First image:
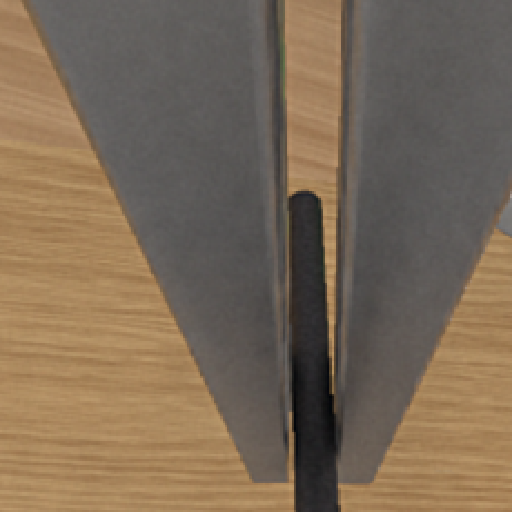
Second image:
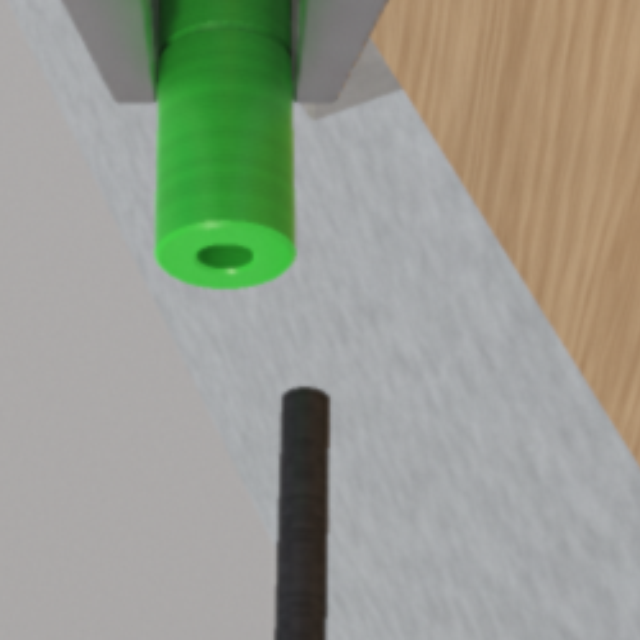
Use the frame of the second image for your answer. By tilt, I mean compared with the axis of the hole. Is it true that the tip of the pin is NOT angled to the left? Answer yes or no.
yes
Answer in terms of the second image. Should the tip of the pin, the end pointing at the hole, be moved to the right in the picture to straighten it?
No
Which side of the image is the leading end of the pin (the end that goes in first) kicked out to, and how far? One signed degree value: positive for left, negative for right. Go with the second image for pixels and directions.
-2°
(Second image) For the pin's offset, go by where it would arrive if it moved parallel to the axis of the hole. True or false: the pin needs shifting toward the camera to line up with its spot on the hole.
True
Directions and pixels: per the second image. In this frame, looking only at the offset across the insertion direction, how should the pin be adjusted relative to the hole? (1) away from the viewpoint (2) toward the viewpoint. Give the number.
2
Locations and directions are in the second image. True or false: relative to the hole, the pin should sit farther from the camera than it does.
False
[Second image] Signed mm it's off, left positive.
-6.6 mm
